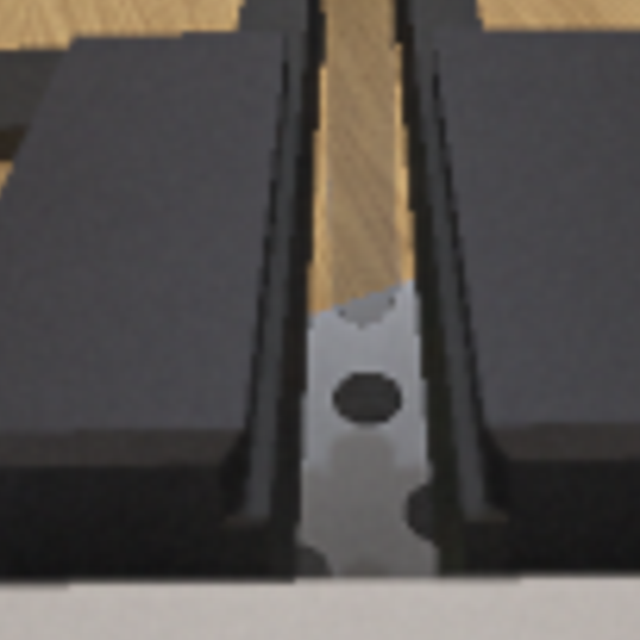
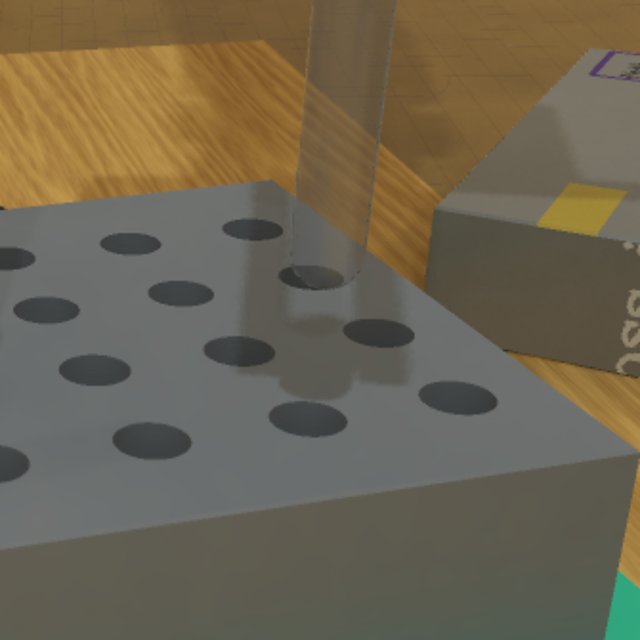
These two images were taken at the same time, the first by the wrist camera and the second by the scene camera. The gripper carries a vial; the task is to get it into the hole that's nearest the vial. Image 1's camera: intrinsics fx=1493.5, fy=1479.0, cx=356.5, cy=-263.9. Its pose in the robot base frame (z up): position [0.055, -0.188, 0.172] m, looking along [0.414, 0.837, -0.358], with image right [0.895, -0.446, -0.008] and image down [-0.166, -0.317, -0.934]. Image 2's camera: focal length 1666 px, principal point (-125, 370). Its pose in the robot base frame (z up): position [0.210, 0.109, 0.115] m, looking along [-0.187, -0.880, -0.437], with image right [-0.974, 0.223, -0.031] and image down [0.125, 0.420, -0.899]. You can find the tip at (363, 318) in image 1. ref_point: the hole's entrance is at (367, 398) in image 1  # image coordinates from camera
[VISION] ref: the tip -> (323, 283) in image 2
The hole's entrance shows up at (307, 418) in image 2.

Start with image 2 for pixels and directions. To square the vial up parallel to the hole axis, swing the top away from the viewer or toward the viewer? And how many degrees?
Away, 9.5 deg

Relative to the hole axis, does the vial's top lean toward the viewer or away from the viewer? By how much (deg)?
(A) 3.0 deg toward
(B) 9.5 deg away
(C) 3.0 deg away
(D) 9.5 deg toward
D

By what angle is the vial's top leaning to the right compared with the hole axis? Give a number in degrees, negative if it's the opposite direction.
0.6

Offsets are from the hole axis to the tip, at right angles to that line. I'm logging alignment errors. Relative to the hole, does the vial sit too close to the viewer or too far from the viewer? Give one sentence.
It sits too far from the viewer.

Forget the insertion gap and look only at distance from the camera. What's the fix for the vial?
Move it toward the camera.
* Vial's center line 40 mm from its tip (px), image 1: (359, 19)
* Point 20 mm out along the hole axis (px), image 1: (367, 276)
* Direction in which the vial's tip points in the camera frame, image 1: [0.01, 0.98, 0.20]
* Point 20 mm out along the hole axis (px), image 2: (322, 264)
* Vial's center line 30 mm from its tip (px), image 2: (349, 46)
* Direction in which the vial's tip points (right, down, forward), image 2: [0.06, 0.81, 0.58]
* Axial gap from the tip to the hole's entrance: 16.3 mm
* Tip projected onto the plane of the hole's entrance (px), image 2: (312, 406)
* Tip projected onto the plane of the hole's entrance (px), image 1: (364, 417)
